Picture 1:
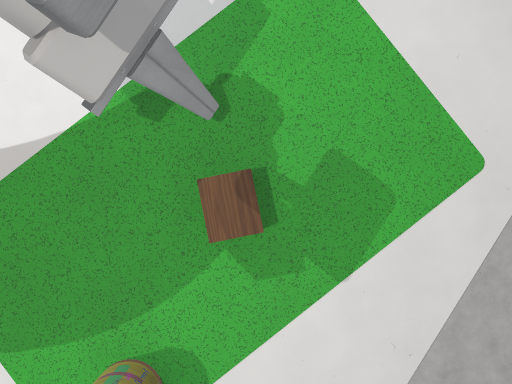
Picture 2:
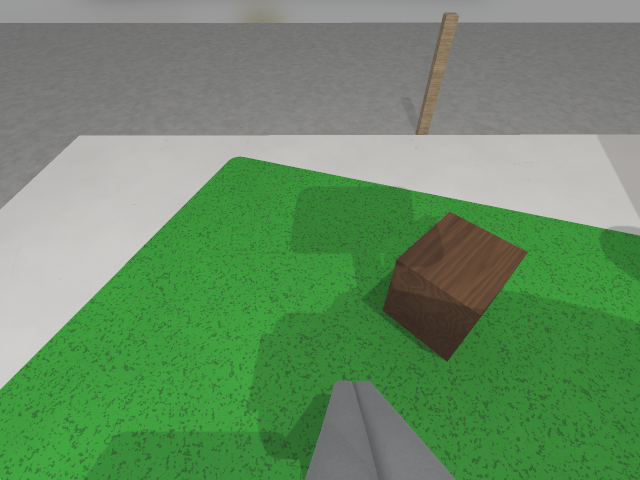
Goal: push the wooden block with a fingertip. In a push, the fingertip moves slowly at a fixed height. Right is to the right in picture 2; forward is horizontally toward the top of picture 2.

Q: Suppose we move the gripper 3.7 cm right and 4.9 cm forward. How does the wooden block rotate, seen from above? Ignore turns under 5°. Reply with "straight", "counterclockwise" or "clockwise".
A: clockwise

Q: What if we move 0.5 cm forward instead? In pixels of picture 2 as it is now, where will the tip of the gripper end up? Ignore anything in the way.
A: (352, 378)

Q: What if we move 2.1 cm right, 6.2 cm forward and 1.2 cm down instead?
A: (381, 277)
